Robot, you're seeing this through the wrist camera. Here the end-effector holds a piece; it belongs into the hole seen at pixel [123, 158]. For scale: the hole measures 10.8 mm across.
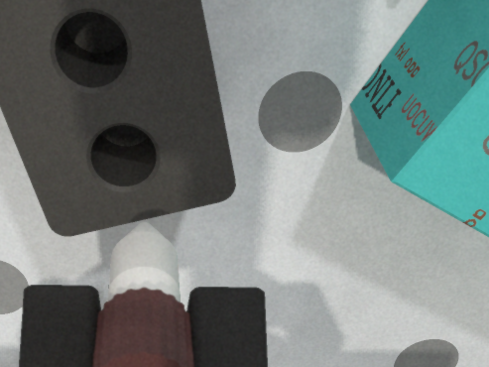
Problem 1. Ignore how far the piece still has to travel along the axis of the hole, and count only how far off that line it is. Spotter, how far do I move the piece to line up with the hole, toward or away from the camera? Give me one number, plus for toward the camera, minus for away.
+7 mm
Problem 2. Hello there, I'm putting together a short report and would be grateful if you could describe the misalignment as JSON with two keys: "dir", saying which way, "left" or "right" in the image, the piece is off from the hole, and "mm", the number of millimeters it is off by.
{"dir": "right", "mm": 4}
